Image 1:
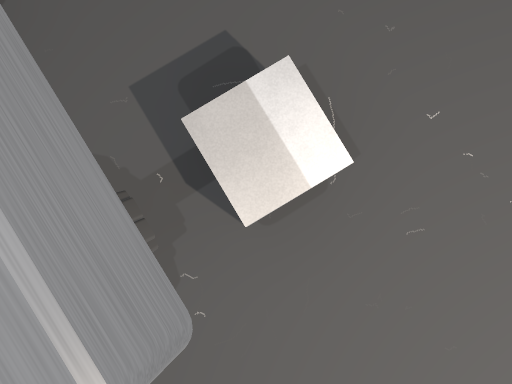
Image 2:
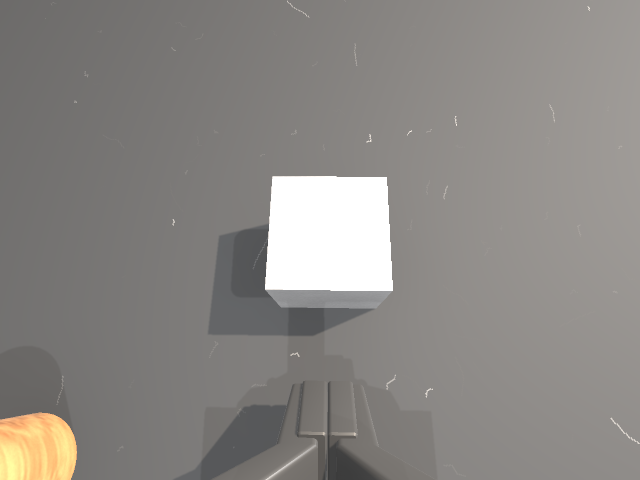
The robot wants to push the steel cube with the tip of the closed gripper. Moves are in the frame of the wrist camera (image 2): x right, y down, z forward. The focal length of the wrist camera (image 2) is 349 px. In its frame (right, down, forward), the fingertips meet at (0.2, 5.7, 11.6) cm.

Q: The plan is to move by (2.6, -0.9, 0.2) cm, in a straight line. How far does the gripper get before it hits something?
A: All the way

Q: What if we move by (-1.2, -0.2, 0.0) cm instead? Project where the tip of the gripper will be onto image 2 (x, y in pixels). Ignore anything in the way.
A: (290, 408)

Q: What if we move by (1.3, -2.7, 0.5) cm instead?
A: (365, 326)

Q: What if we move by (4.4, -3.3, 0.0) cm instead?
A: (459, 312)

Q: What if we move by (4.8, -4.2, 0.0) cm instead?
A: (472, 287)
